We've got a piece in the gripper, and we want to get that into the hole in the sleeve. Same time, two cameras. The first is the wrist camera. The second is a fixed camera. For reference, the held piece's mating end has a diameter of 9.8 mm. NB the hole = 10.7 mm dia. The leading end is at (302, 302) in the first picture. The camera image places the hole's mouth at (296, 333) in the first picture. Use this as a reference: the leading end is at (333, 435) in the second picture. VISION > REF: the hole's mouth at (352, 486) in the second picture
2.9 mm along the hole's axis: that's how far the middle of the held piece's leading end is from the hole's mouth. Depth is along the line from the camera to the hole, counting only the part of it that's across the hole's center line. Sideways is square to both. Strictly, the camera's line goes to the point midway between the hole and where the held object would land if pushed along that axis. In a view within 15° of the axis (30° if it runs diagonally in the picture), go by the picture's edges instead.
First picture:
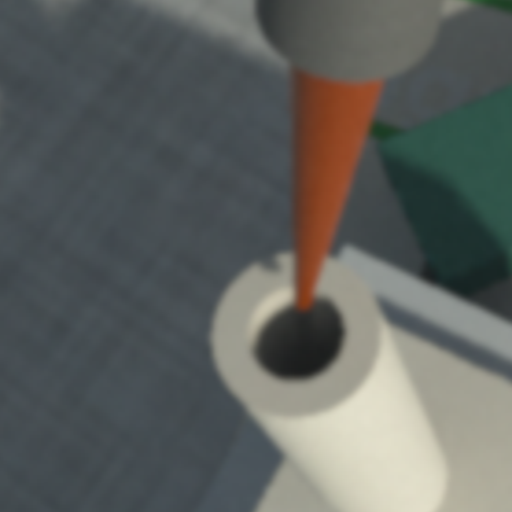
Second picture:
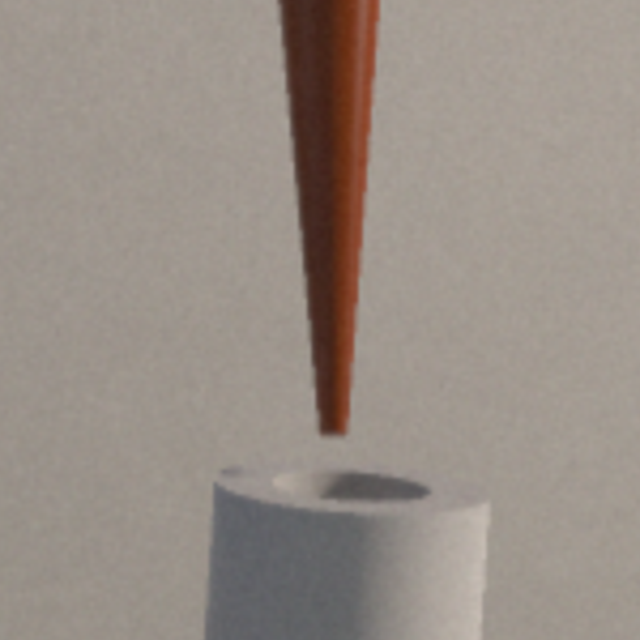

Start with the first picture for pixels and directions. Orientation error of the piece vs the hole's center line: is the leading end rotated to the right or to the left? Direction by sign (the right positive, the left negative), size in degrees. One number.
-20

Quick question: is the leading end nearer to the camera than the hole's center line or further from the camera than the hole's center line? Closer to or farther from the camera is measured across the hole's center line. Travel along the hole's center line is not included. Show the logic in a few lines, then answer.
The first picture: leading end at (302, 302), hole at (296, 333)
The second picture: leading end at (333, 435), hole at (352, 486)
Let g be the gap along the axis, d the offset away from the first picture's camera, and s the offset to the right in the first picture
s ≈ 2.3 mm
In the first picture it looks 2.6 mm out along the axis: 0.33 g + 0.95 d - 0.02 s = 2.6
In the second picture it looks 3.3 mm out along the axis: 0.98 g + 0.02 d + 0.18 s = 3.3
Solving: g = 2.9 mm, d = 1.8 mm
Final answer: further

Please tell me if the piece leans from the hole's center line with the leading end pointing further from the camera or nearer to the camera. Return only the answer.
nearer
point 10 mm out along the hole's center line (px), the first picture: (279, 306)
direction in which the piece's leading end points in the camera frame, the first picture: [-0.23, 0.67, 0.71]
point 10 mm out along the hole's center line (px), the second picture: (362, 338)
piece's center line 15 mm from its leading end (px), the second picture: (331, 218)
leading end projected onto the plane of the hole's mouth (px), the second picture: (330, 478)
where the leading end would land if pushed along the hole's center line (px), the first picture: (306, 310)

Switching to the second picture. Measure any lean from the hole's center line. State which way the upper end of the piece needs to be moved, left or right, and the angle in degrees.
Right, 4 degrees

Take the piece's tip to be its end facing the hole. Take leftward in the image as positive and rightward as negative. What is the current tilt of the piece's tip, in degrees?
-4°
